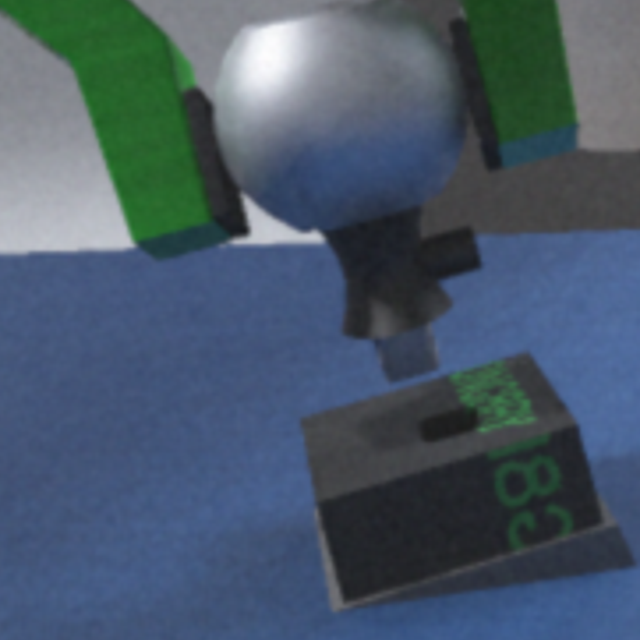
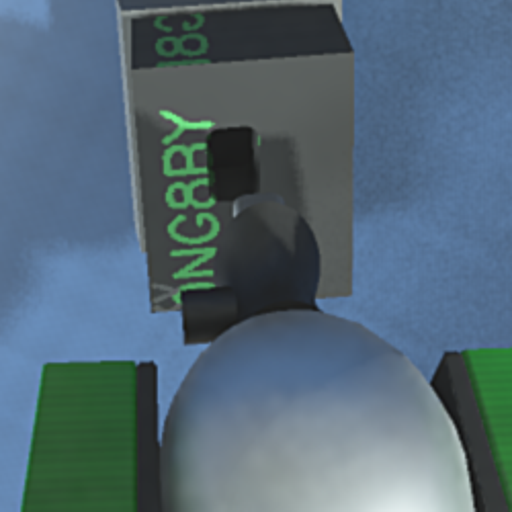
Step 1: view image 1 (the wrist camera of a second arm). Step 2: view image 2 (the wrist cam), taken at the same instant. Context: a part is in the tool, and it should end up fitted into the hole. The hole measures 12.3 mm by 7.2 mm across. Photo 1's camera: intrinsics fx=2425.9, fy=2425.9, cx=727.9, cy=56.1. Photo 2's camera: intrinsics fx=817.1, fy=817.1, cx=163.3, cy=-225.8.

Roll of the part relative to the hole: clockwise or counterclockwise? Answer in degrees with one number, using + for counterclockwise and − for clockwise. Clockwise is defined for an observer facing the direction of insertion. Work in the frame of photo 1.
0

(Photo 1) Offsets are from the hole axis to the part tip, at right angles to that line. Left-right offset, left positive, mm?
2.5 mm

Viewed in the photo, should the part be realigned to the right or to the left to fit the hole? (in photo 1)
Right

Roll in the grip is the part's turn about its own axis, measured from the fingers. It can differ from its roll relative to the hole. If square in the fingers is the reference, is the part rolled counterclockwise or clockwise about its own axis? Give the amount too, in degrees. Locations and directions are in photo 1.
4 degrees counterclockwise

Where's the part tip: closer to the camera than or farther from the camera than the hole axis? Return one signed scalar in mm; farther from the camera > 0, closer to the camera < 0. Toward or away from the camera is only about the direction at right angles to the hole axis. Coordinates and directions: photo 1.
4.2

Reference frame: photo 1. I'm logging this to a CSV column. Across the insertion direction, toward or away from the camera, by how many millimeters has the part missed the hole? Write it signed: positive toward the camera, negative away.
-4.2
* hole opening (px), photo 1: [449, 424]
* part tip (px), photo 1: [411, 367]
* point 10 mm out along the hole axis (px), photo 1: [427, 341]
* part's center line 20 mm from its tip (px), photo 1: [366, 202]
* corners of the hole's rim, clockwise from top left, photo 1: [414, 421], [473, 403], [485, 427], [423, 445]
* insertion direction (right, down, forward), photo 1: [0.24, 0.96, 0.13]
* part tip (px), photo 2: [259, 228]
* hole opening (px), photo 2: [233, 164]
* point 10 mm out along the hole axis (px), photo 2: [243, 224]
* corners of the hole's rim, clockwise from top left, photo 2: [205, 129], [258, 124], [260, 199], [209, 203]
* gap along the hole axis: 6.7 mm
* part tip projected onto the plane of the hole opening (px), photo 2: [251, 188]
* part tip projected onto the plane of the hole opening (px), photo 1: [426, 422]

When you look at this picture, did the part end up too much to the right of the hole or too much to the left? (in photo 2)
right

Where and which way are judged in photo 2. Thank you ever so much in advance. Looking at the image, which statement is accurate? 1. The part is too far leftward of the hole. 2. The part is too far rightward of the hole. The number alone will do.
2
